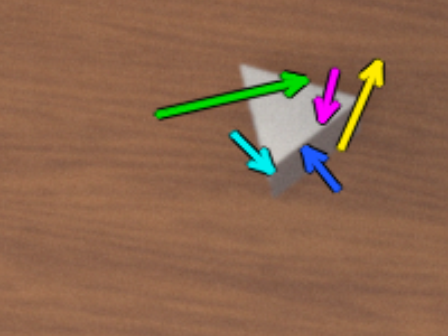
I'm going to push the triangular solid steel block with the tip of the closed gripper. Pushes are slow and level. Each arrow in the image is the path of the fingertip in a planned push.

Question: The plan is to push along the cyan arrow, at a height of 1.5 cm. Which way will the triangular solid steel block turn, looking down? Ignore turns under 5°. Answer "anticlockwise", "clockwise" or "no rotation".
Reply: anticlockwise
